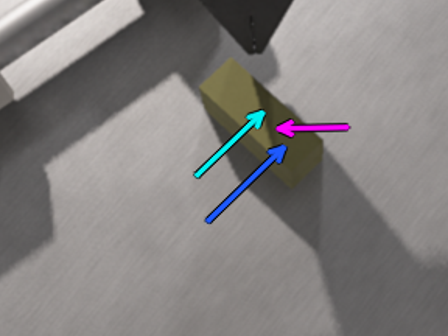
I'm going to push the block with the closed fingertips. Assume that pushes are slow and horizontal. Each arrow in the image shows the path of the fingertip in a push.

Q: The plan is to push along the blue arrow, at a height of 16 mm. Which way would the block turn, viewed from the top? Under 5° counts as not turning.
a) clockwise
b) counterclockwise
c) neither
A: b
